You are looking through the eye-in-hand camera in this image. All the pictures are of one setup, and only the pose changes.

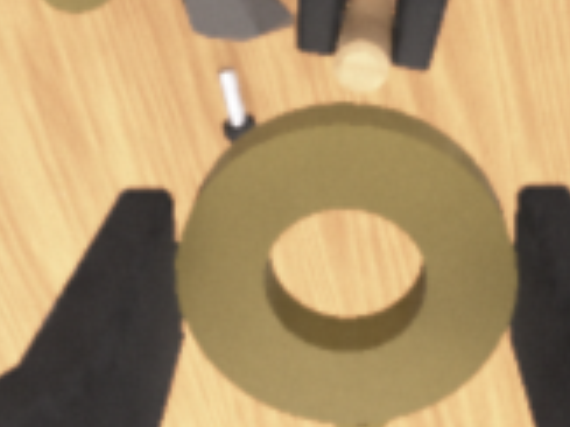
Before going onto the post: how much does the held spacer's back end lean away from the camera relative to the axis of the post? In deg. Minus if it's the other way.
-2.9
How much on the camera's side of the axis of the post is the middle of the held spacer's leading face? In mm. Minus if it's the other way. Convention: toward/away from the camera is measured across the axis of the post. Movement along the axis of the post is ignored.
-13.8
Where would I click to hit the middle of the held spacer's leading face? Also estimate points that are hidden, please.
(346, 250)
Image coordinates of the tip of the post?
(360, 70)
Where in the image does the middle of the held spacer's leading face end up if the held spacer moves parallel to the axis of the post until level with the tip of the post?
(360, 150)

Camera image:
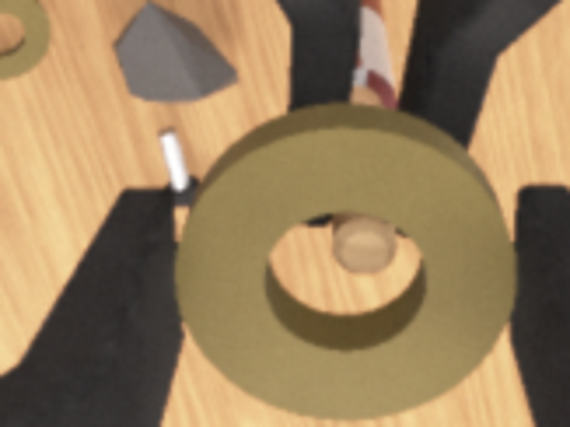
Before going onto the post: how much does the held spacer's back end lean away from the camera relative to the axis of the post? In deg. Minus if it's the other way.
0.1
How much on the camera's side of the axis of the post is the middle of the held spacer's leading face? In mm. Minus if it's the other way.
1.0
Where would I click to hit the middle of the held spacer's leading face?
(345, 249)
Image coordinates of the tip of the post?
(365, 252)
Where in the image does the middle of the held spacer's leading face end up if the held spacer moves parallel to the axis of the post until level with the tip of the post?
(345, 246)

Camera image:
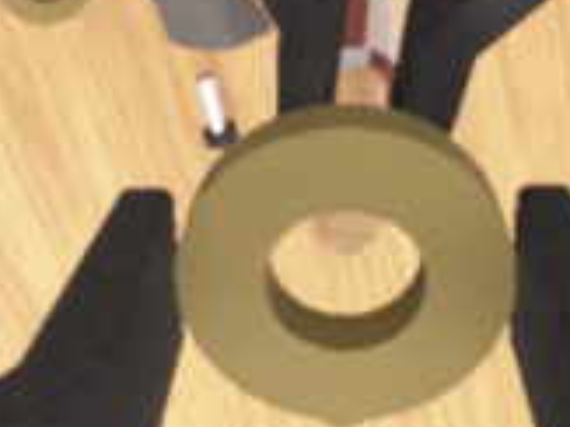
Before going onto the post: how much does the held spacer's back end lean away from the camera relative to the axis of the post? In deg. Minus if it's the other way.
-4.8
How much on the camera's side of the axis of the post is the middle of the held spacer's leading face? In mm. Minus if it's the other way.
3.2
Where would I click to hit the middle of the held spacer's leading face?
(345, 249)
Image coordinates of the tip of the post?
(347, 236)
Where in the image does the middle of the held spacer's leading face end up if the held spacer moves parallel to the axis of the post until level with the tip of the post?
(348, 217)

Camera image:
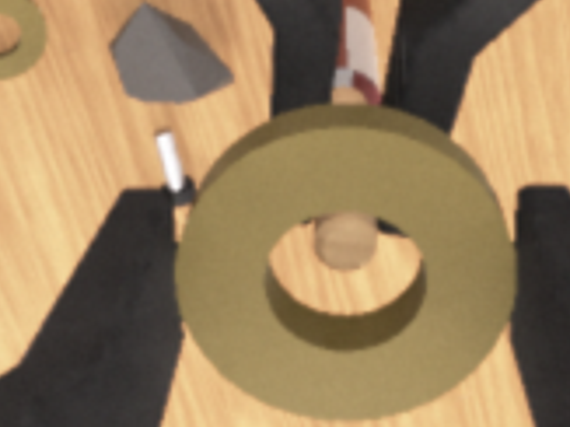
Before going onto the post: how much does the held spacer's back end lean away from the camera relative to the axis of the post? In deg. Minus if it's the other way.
-0.2
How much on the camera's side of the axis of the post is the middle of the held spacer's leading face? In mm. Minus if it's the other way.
1.9
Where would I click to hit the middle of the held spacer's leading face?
(345, 249)
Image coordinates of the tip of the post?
(345, 249)
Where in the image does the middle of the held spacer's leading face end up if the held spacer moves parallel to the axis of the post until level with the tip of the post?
(345, 236)

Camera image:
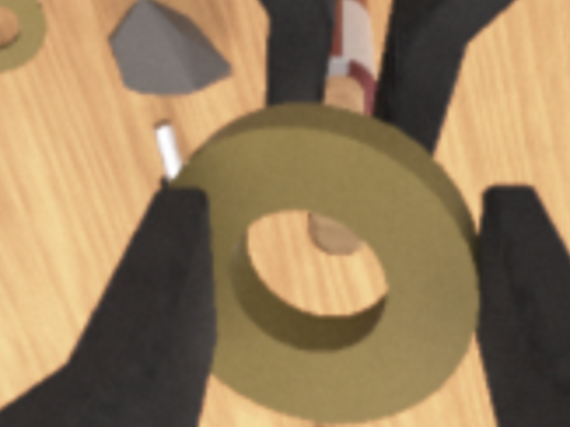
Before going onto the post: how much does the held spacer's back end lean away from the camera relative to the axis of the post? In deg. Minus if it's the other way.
0.0
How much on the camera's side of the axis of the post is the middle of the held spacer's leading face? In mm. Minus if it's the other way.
0.6
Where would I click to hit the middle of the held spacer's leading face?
(320, 250)
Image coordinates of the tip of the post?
(339, 233)
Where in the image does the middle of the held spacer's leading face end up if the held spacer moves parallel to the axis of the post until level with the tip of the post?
(321, 229)

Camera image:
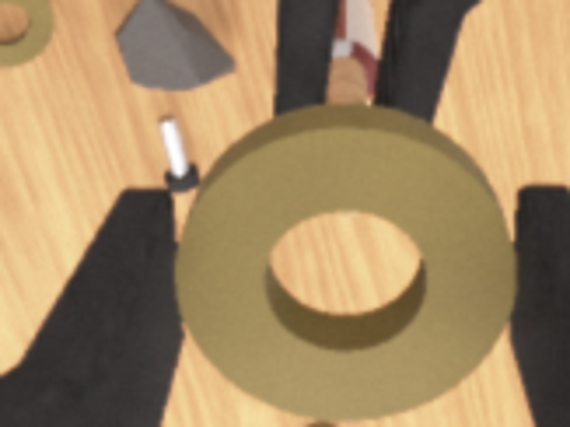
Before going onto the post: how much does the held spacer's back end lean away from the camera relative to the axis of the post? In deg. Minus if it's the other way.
0.0
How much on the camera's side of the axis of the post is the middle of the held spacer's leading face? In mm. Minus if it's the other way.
0.0
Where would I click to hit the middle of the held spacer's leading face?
(345, 249)
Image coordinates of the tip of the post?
(344, 196)
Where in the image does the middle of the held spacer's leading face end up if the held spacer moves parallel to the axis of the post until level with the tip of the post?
(344, 196)

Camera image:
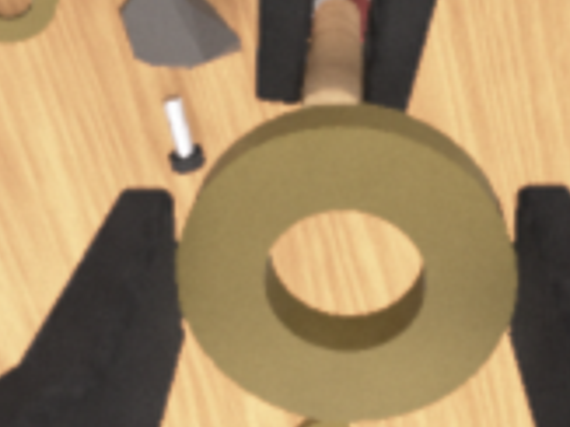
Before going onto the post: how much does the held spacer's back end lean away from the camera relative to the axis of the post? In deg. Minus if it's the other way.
-0.3
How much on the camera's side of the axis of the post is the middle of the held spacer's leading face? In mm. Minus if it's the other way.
-12.9
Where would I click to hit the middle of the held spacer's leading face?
(346, 249)
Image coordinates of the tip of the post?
(330, 121)
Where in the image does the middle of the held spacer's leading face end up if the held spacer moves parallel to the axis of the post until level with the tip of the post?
(347, 205)

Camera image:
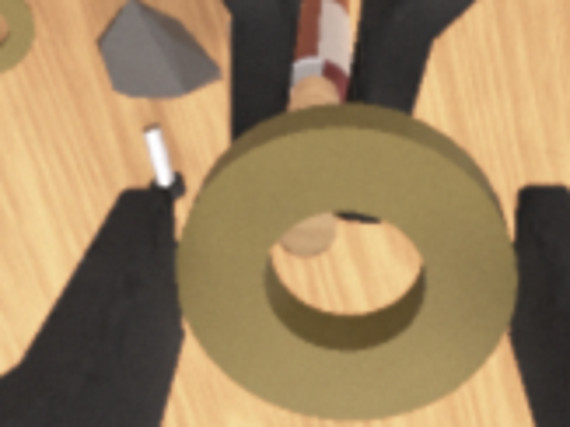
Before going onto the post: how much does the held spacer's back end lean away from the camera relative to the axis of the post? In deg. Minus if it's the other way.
0.0
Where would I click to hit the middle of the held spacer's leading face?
(346, 249)
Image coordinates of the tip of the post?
(304, 234)
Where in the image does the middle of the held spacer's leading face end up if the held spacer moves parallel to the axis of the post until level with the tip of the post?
(346, 235)
